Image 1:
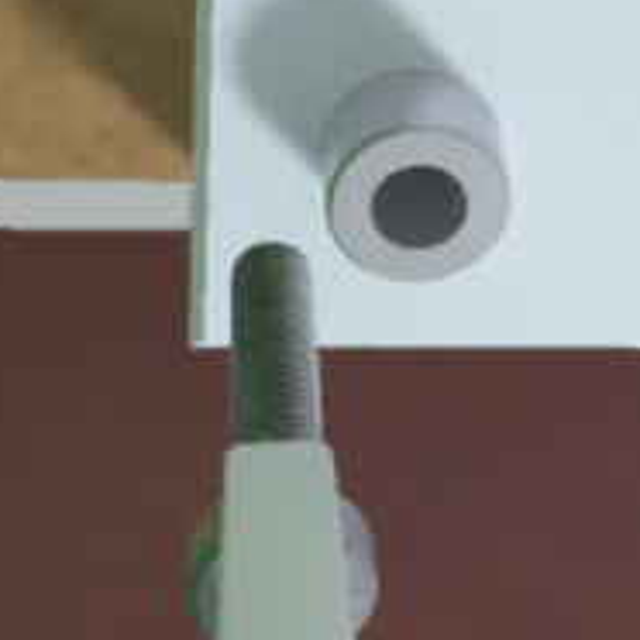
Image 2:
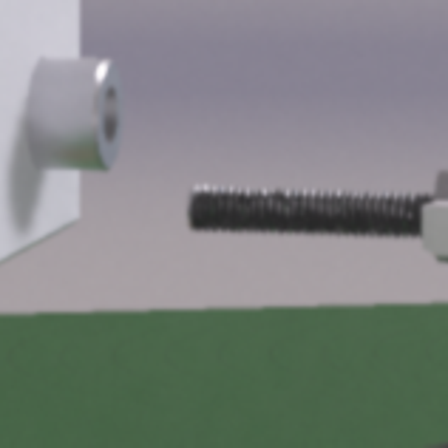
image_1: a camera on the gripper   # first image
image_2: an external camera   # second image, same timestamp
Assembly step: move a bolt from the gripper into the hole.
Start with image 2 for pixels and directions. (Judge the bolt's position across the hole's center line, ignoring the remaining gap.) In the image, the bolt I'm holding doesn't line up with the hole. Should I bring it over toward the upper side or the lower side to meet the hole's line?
upper
